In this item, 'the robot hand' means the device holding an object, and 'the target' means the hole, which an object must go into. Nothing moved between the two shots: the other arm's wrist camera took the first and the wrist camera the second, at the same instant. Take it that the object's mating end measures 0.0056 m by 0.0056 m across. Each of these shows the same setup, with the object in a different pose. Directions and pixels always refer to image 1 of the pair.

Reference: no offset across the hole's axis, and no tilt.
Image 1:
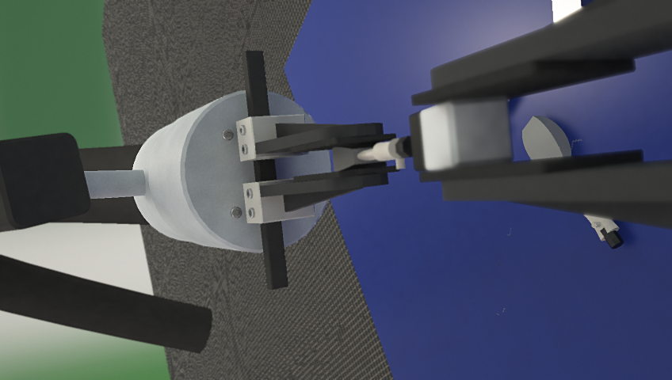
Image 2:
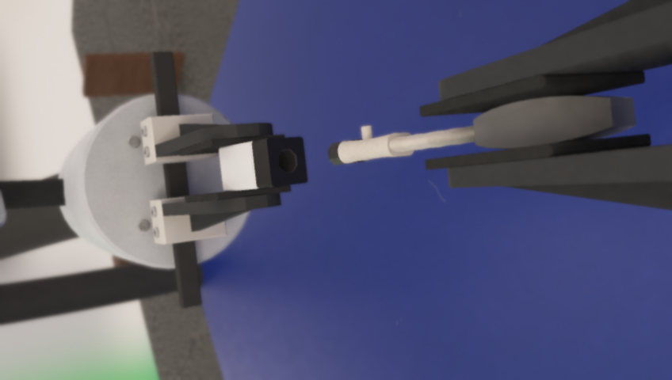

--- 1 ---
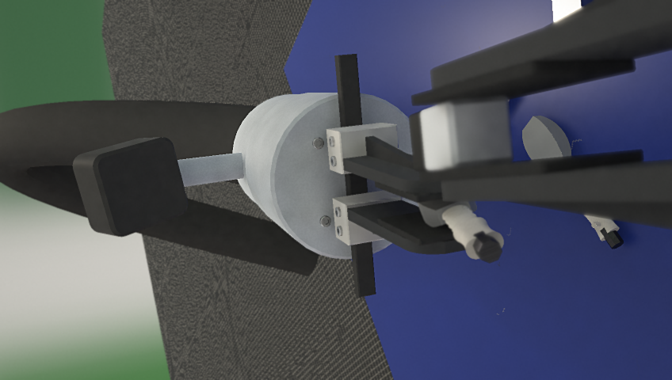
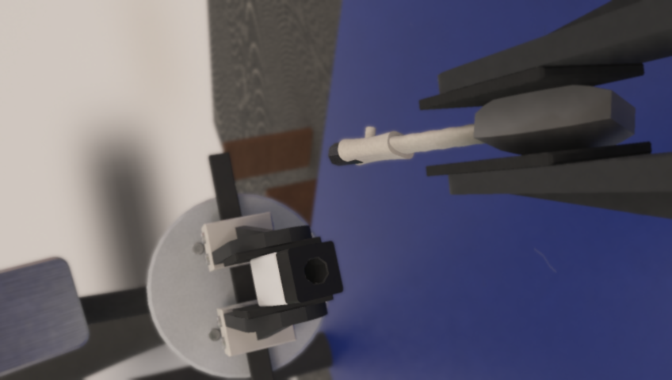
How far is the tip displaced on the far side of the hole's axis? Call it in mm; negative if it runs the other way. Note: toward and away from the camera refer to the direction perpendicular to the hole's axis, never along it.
14.9
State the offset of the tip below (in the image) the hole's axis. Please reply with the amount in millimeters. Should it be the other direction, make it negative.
26.0
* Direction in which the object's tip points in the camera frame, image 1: [0.01, 0.19, -0.98]
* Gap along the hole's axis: 2.3 mm

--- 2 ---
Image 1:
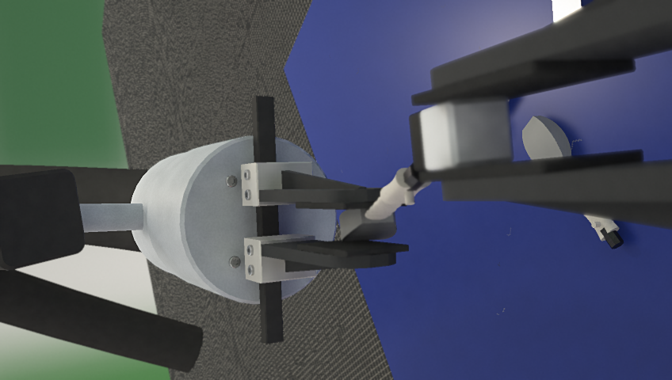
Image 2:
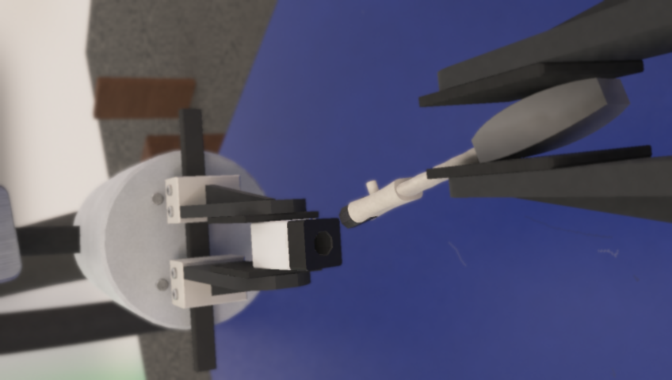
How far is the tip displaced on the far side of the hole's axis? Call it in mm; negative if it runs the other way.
-1.5
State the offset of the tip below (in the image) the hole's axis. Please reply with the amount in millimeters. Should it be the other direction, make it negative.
6.5
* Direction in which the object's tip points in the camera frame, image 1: [0.18, -0.27, -0.95]
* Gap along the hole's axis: 10.8 mm

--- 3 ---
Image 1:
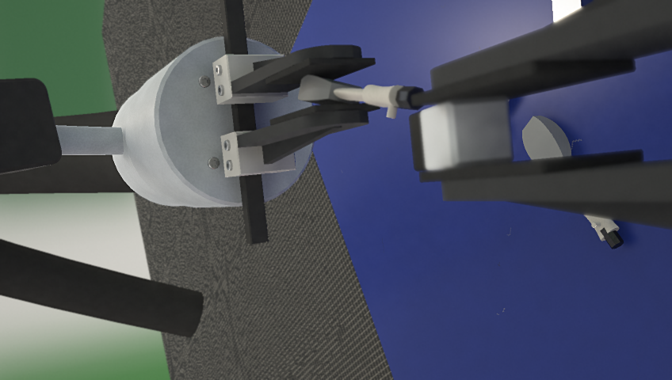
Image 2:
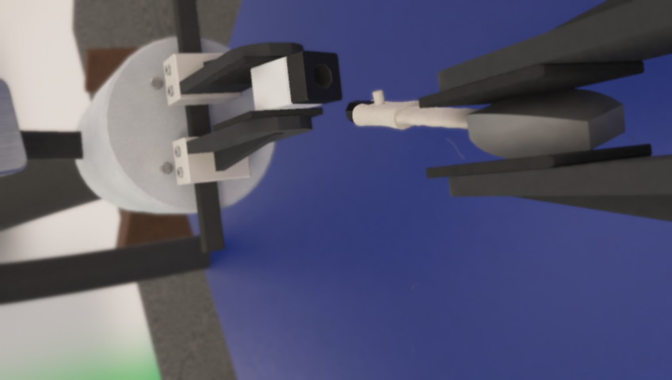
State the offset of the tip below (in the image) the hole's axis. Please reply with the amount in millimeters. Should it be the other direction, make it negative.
-11.2
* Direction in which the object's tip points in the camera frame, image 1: [0.38, 0.17, -0.91]
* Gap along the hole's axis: 10.6 mm

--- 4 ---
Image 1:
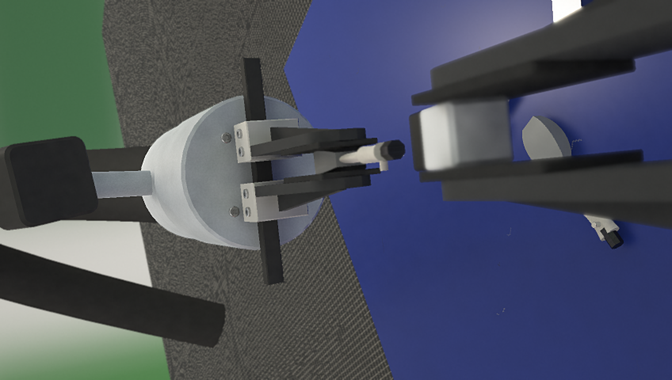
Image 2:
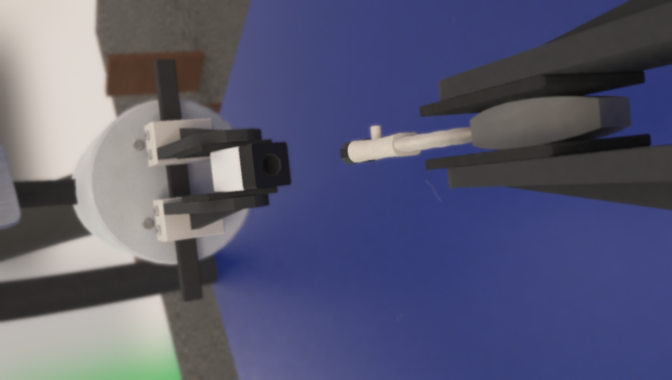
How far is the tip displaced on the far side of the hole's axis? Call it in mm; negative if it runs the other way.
0.0
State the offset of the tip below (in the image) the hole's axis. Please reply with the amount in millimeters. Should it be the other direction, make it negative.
0.0
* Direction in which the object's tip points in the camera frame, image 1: [0.27, 0.00, -0.96]
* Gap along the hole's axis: 33.2 mm
